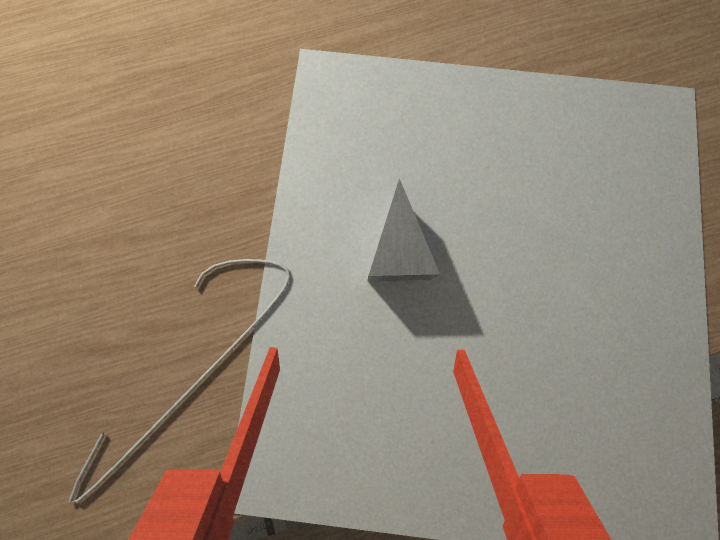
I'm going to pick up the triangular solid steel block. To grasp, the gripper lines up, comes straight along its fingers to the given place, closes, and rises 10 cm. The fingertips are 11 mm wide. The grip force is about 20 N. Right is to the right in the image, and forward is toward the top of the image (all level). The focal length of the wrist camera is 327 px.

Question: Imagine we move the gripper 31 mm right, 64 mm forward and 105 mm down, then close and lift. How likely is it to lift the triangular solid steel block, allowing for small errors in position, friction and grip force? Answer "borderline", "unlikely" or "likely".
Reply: borderline

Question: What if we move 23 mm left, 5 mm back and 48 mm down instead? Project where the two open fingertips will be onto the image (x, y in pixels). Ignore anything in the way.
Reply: (259, 357) and (388, 359)

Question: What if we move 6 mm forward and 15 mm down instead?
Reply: (287, 339) and (444, 341)
